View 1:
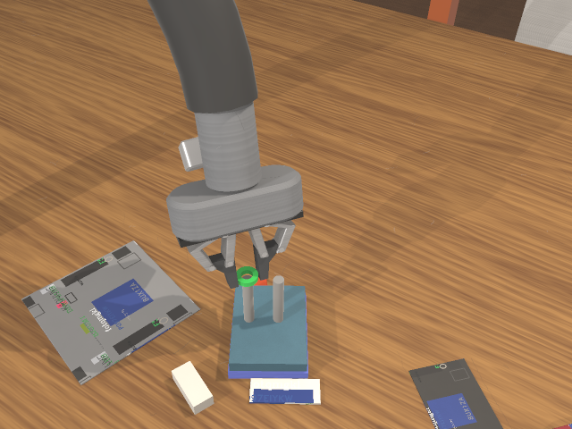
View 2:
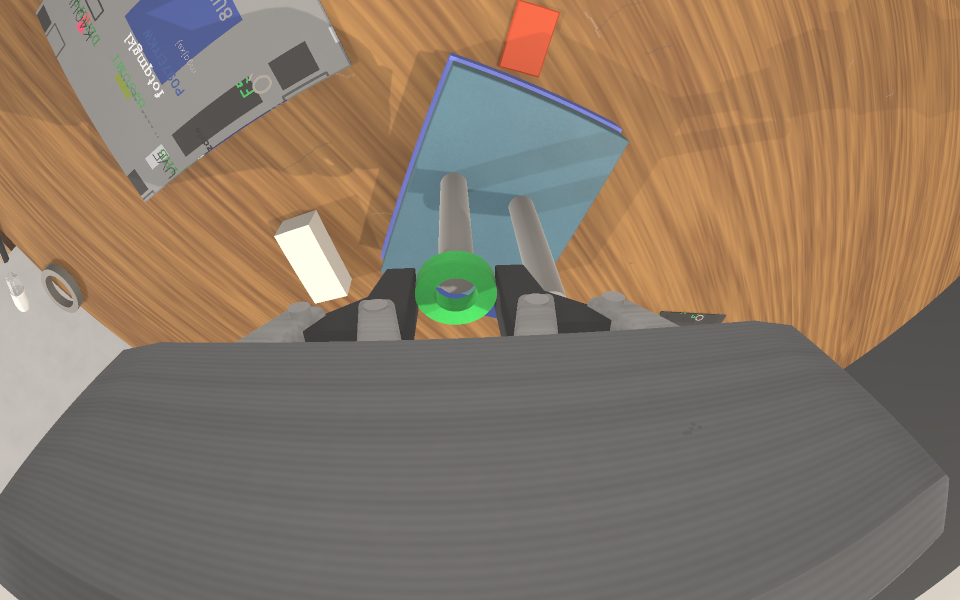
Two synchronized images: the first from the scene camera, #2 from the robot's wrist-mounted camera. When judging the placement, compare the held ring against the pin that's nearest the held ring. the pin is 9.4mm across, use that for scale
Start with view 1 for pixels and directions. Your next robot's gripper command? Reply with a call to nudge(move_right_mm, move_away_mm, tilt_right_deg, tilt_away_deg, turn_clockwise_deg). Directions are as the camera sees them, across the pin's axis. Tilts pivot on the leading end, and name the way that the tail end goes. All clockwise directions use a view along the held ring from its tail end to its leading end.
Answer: nudge(0.3, 0.1, 0, 0, 0)
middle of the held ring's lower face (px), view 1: (247, 278)
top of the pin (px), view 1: (247, 279)
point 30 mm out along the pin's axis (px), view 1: (246, 254)
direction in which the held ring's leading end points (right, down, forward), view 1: [-0.01, 0.74, 0.67]
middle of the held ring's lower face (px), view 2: (455, 282)
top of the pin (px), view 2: (456, 279)
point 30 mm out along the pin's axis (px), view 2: (460, 377)
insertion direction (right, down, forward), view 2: [-0.07, -0.67, 0.74]
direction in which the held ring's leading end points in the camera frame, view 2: [-0.07, -0.67, 0.74]
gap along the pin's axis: 1.2 mm
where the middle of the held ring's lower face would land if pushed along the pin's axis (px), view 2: (455, 279)
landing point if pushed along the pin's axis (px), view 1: (247, 279)
